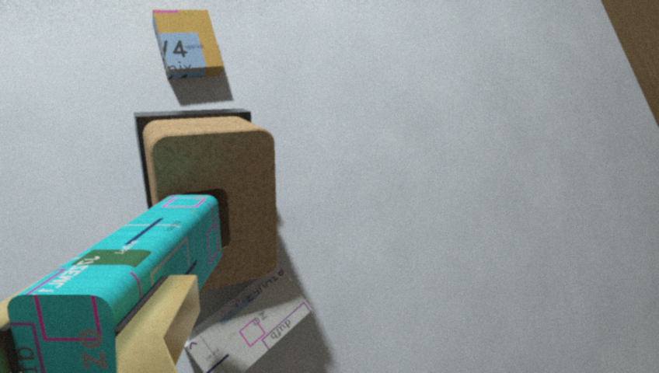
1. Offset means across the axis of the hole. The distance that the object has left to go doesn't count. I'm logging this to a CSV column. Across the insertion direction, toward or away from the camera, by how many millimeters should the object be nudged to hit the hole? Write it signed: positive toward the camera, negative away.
-4.4
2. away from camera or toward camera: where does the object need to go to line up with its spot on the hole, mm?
away from camera, 4.4 mm
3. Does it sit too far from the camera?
No.
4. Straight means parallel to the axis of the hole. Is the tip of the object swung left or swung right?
It's swung right.
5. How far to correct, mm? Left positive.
-4.8 mm
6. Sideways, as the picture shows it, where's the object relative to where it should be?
Too far left
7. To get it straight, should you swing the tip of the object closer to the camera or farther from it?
closer
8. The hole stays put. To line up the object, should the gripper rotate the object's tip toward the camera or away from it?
Rotate the tip 14° toward the camera.
